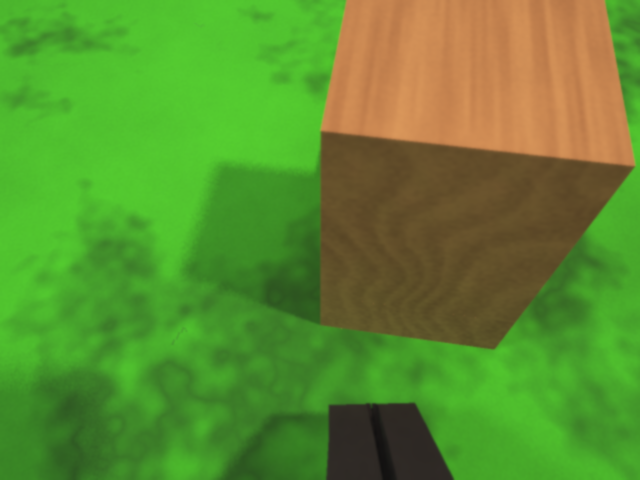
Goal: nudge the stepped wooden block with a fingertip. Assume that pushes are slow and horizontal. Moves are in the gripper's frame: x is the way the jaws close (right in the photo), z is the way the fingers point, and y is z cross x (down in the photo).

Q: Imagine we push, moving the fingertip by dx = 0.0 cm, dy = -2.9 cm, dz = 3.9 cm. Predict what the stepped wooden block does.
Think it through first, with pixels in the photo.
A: The push goes from (370, 412) to (357, 200).
In the photo, it goes mostly up.
The center of mass is at (431, 157). Projected to the push's height, it's at (428, 171).
The push's line passes left of the center of mass.
Pushing up, left of the center of mass, turns it clockwise.
Answer: It slides, and turns clockwise by about 10° (seen from above).
